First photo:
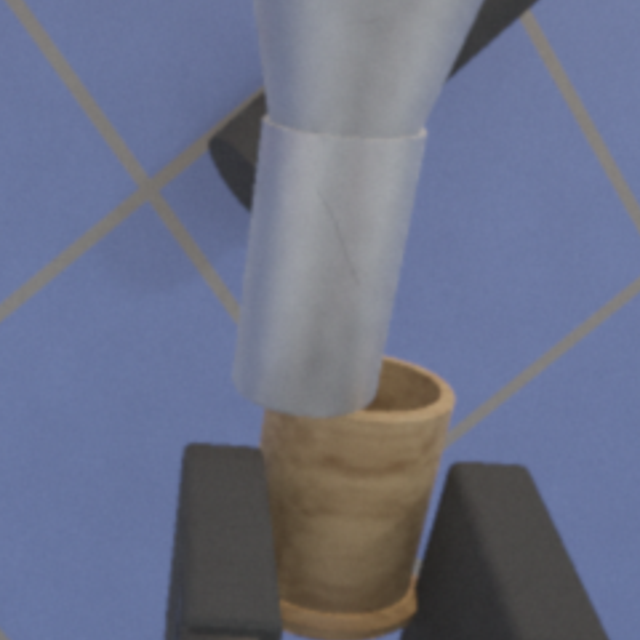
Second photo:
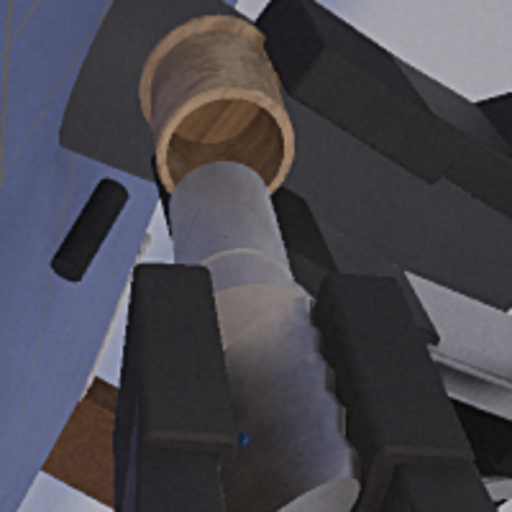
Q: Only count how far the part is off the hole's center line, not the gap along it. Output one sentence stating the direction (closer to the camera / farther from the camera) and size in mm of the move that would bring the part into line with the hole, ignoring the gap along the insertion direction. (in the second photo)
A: Move it 7.3 mm closer to the camera.
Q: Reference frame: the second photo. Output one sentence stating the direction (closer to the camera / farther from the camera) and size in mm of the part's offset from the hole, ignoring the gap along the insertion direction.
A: The part is 7.3 mm farther from the camera.
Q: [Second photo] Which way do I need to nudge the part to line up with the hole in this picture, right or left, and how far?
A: Right, 2.3 mm
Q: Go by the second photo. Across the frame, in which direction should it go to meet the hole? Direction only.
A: right
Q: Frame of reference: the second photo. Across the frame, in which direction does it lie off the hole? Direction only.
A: left
